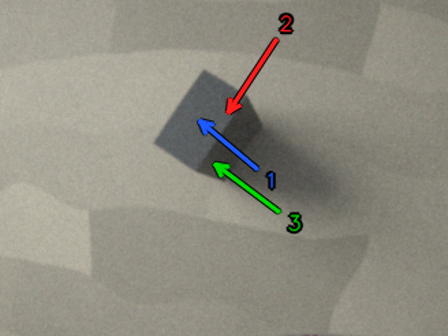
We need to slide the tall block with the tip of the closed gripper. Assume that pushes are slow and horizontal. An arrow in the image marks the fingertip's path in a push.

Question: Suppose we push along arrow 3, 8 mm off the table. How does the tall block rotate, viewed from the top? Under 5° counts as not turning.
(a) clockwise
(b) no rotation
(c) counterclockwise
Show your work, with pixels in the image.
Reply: The push goes from (278, 211) to (215, 164).
In the image, it goes mostly left.
The center of mass is at (214, 132). Projected to the push's height, it's at (224, 140).
The push's line passes below the center of mass.
Pushing left, below the center of mass, turns it clockwise.
Answer: a
